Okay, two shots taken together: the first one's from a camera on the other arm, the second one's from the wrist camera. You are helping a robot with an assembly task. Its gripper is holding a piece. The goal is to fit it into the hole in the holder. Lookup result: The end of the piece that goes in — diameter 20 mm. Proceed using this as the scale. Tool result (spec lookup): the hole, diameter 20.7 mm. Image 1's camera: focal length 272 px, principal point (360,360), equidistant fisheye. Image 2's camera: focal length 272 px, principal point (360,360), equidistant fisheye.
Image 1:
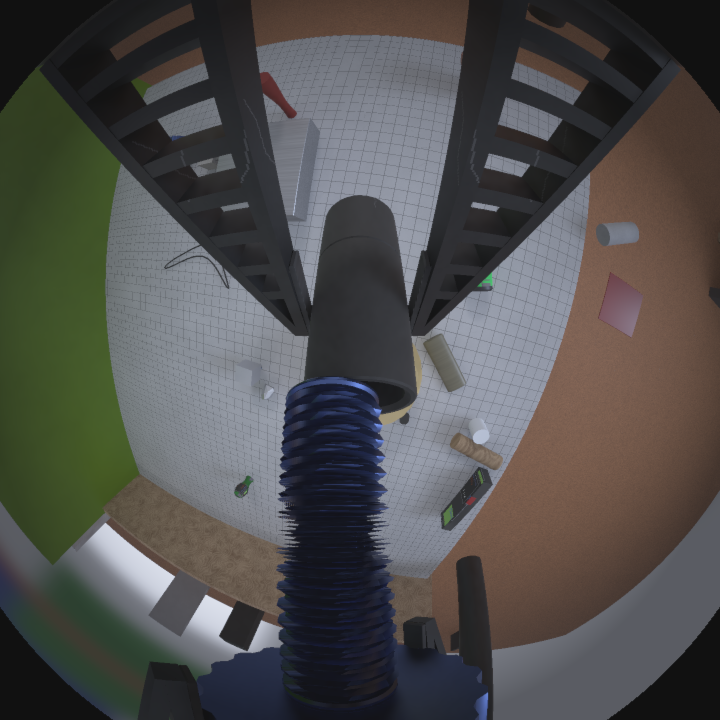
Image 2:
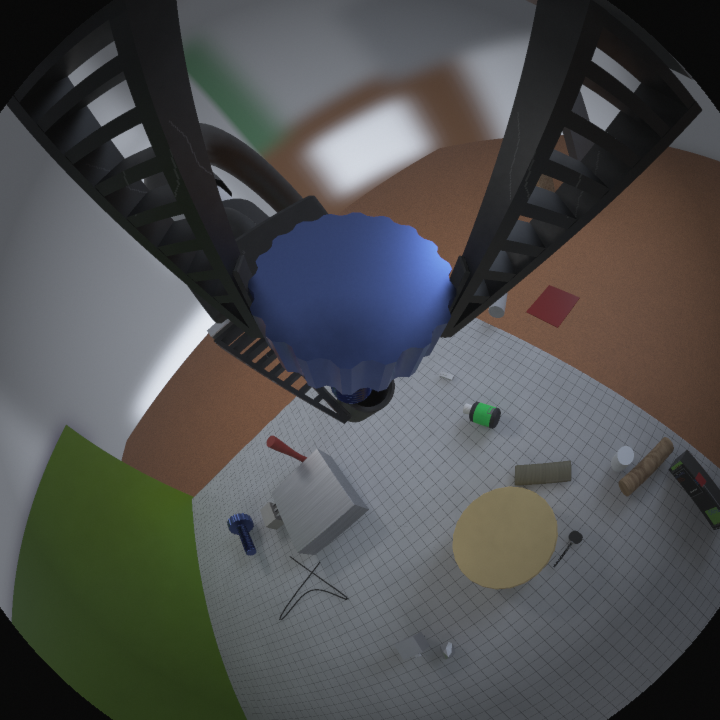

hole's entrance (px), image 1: (360,401)
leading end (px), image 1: (332,400)
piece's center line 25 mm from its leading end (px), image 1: (333,523)
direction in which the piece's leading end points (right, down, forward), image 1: [-0.04, -0.80, 0.60]
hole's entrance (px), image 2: (368,384)
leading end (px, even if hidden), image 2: (351,384)
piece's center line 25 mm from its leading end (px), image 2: (351,361)
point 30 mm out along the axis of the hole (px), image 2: (379,368)
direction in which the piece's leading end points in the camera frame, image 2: [-0.03, 0.43, 0.90]
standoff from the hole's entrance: 2 mm
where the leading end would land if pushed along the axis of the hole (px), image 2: (351,384)
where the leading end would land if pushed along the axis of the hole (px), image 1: (332,392)
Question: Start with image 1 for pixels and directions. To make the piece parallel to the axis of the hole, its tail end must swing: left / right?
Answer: left
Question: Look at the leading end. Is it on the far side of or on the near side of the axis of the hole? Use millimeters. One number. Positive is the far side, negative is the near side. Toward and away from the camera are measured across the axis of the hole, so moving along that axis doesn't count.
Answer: -5
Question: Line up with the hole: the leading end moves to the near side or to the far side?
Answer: far side
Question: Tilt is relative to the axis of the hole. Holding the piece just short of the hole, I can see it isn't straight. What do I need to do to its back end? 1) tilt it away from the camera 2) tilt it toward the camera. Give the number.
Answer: 1
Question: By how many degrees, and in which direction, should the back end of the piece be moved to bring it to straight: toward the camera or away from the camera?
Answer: 9°, away from the camera
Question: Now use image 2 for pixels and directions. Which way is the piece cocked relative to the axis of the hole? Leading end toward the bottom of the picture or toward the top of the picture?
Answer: down
